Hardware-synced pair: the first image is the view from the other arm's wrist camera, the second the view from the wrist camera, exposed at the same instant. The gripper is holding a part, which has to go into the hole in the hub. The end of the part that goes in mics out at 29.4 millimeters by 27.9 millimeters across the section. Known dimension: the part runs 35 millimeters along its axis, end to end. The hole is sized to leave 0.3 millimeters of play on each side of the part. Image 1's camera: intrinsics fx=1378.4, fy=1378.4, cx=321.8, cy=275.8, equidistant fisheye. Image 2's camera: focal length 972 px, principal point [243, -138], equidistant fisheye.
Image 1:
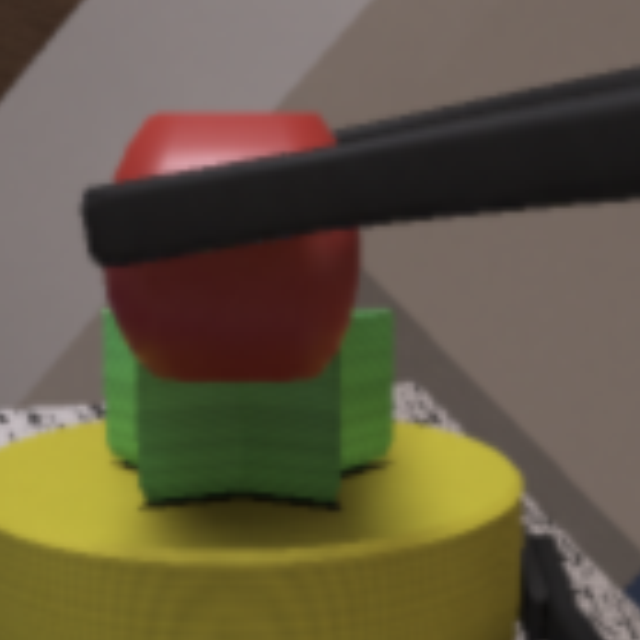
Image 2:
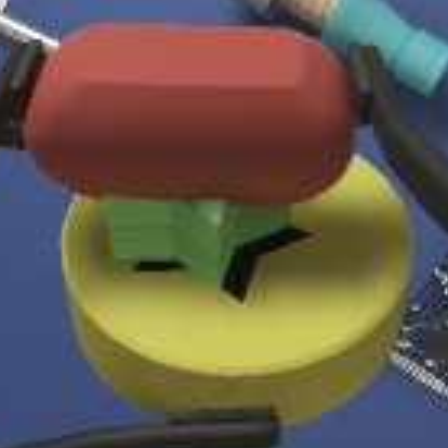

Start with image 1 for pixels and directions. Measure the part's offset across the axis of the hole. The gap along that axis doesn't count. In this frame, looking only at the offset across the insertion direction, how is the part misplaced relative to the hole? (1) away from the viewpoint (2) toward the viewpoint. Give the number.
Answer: 2
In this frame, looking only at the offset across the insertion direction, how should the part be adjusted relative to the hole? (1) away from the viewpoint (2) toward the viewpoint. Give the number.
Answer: 1
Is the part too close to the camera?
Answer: Yes.
